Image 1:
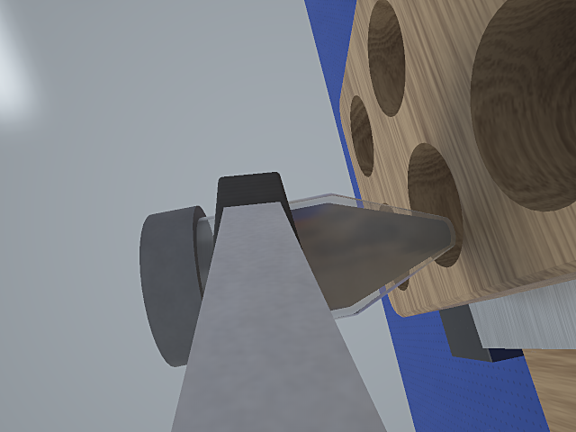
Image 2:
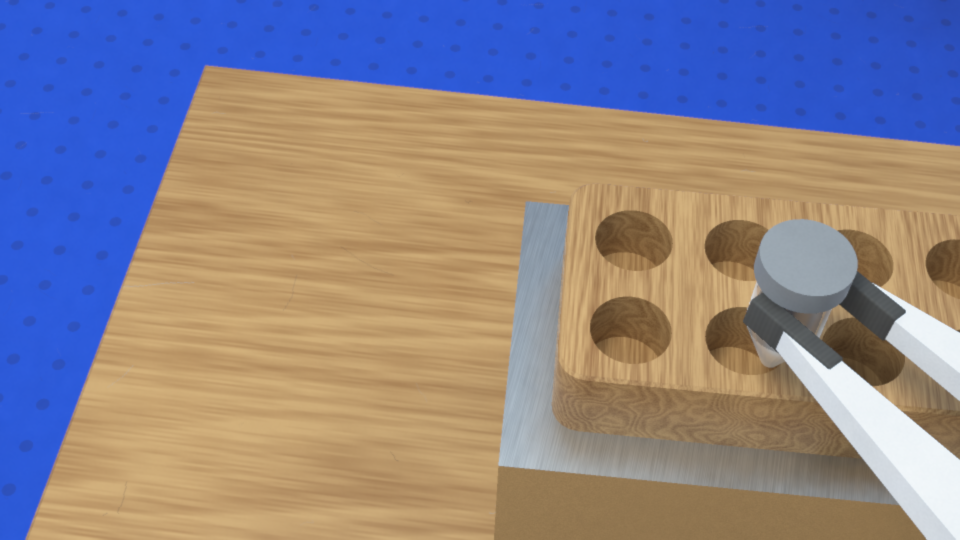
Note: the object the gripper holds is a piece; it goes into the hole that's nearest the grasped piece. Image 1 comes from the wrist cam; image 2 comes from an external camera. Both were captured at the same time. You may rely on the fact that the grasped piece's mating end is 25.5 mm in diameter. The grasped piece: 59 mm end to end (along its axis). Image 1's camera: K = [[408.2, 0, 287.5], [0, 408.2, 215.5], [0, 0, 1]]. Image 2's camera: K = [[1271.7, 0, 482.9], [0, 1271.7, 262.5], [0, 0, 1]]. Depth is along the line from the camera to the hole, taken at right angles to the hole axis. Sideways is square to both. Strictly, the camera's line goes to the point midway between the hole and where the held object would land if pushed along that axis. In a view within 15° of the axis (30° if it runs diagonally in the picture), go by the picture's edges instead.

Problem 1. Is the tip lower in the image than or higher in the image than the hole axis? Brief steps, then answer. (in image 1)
Tip at [448, 232], hole at [431, 205]
Gap along the axis ≈ 1.4 mm
Pushed straight in, it lands at [454, 230]
Its miss has a component of 29.4 px down in the image
Scale that way ≈ 4.53 px/mm
Offset = 29.4 / 4.53 = 6.5 mm
=> Lower
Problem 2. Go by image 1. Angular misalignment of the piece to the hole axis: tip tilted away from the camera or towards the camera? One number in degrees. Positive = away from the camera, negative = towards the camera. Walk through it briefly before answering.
Tip at [448, 232]
50 mm back along its center line: [212, 279]
If it were straight, that would be at [212, 279]
The difference has a component of 0.4 px towards the camera
At about 0.86 px/mm, that's 0.4 / 0.86 = 0.5 mm
Its tail end leans asin(0.5 / 50) = 1° that way, so its tip points away from the camera
=> 1
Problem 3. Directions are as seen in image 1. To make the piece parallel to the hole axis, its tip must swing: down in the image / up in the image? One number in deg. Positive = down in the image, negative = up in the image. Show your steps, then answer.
Tip at [448, 232]
50 mm back along its center line: [212, 279]
If it were straight, that would be at [212, 279]
The difference has a component of 0.3 px up in the image
At about 4.92 px/mm, that's 0.3 / 4.92 = 0.1 mm
Its tail end leans asin(0.1 / 50) = 0° that way
=> 0
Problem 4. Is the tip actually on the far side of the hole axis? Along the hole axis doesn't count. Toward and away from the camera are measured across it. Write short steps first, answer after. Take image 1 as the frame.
Image 1: tip at [448, 232], hole at [431, 205]
Image 2: tip at [769, 359], hole at [746, 340]
Let g be the gap along the axis, d the offset away from image 1's camera, and s the offset downward in image 1
s ≈ 6.5 mm
In image 1 it looks -2.2 mm out along the axis: 0.93 g + 0.37 d - 0.01 s = -2.2
In image 2 it looks 9.6 mm across the axis (right is positive): -1.0 d + 0.05 s = 9.6
Solving: g = 1.4 mm, d = -9.3 mm
=> No
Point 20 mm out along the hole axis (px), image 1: [348, 221]
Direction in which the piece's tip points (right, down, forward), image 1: [0.98, -0.19, 0.05]
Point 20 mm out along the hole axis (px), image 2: [757, 307]
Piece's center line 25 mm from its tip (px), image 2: [784, 319]
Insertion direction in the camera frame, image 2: [-0.02, 0.61, 0.79]
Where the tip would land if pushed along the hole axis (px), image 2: [768, 362]
